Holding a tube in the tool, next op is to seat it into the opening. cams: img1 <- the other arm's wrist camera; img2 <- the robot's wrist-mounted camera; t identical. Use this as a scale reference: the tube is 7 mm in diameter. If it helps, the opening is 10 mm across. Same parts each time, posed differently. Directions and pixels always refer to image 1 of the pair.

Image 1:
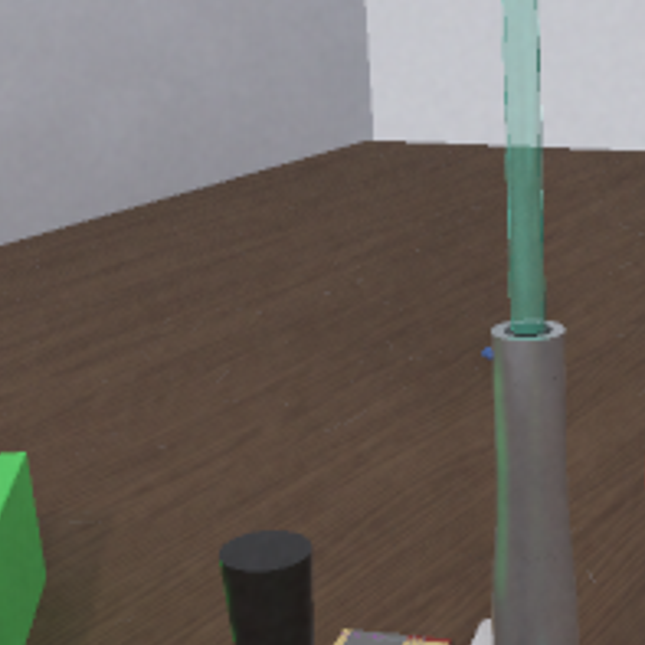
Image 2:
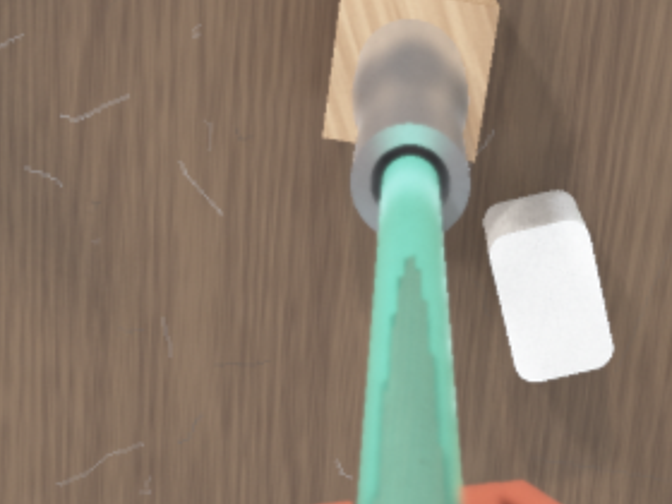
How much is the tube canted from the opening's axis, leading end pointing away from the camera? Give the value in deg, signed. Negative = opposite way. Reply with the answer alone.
0
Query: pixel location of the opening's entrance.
(528,330)
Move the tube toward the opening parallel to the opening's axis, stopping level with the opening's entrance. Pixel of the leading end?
(528,330)
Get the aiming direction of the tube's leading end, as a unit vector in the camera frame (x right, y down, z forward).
[0.06, 0.94, 0.34]

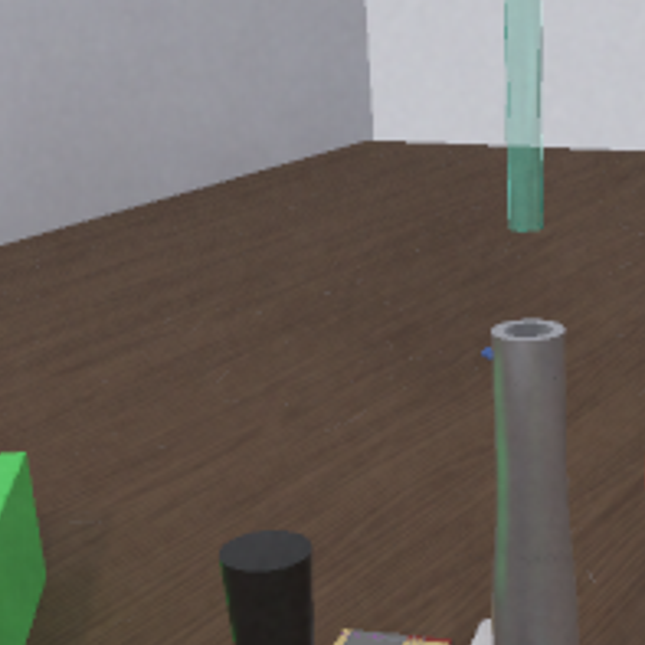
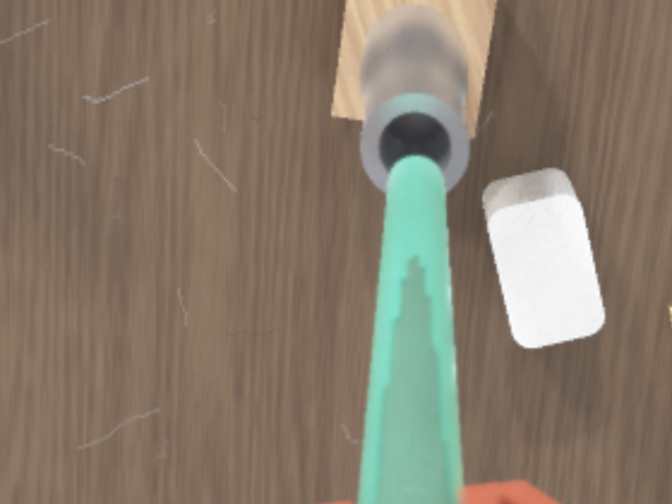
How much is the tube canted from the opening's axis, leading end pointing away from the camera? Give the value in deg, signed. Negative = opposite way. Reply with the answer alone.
0
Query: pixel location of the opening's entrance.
(528,330)
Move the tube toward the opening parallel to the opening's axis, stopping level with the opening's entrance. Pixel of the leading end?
(528,329)
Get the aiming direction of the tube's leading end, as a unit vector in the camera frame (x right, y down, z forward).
[0.06, 0.94, 0.34]
